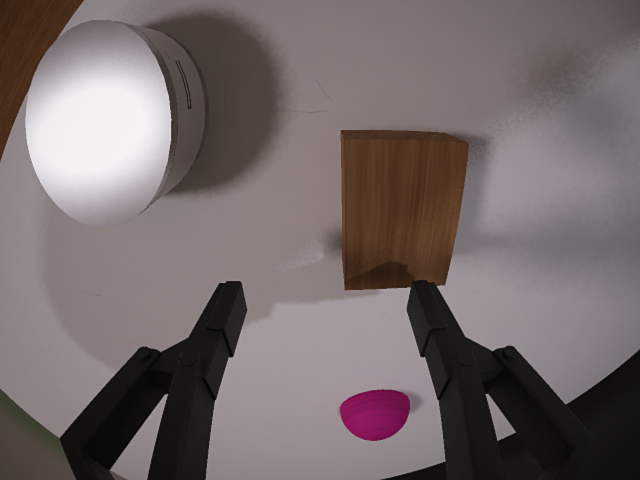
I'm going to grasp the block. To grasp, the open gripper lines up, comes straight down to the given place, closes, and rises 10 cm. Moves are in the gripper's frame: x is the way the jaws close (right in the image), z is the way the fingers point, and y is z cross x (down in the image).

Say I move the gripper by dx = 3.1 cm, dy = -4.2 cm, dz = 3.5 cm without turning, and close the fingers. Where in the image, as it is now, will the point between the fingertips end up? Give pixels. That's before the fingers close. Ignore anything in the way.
(400, 160)

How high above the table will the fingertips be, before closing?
0.8 cm

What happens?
It's held firmly, and lifts cleanly.

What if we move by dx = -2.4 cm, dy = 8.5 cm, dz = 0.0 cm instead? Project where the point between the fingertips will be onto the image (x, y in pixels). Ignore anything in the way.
(285, 408)
